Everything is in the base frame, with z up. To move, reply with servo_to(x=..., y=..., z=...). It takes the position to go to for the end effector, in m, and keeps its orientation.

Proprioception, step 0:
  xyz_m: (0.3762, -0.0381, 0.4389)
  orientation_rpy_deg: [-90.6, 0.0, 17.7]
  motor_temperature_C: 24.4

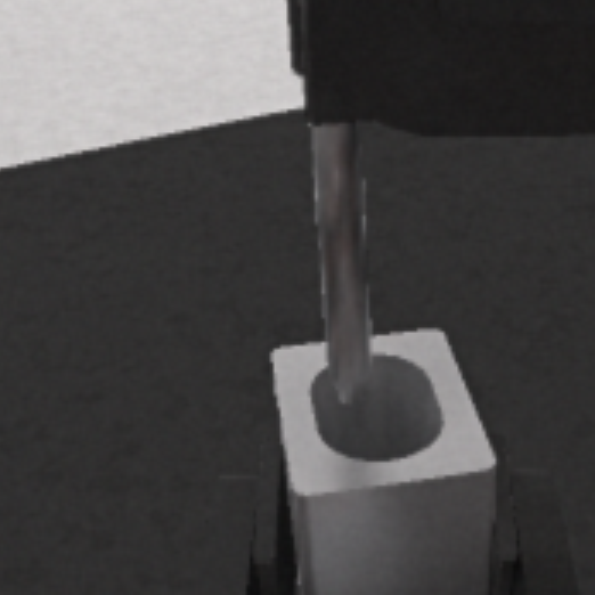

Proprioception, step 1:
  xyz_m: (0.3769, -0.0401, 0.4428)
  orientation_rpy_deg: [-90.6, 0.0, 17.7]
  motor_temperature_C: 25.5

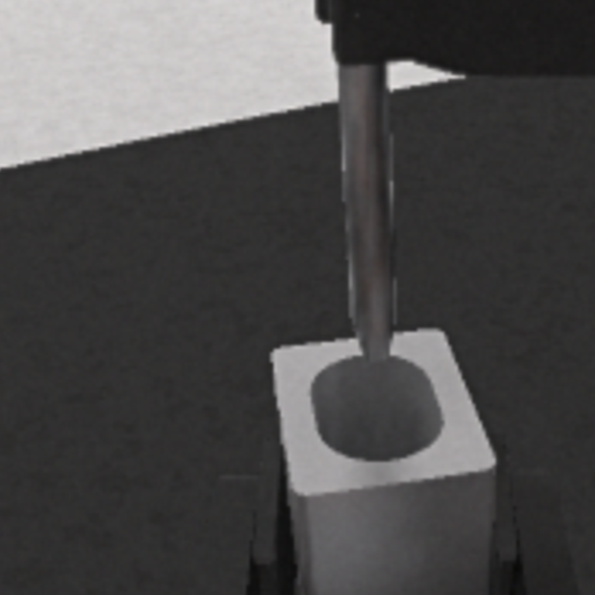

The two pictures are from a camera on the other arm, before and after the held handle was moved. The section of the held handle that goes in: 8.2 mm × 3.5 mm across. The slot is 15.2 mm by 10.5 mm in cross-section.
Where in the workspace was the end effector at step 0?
(0.3762, -0.0381, 0.4389)
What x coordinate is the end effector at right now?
0.3769
